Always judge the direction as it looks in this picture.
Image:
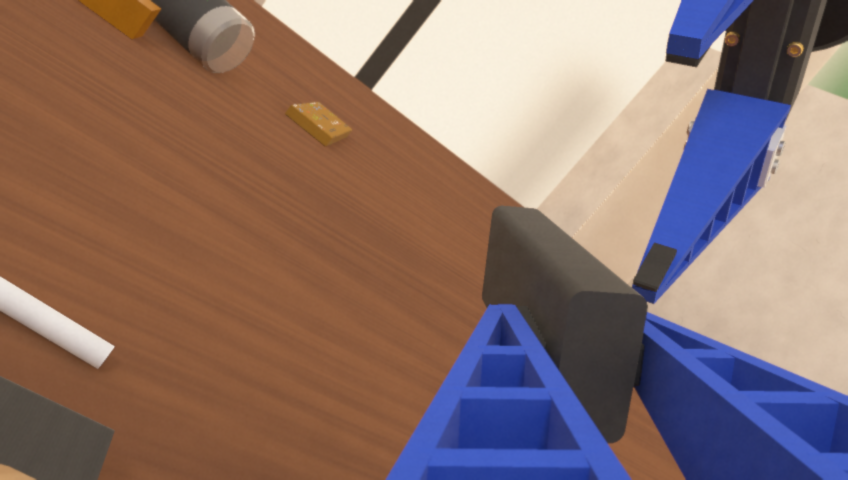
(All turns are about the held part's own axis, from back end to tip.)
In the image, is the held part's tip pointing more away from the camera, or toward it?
Away
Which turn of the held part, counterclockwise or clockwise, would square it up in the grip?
Counterclockwise
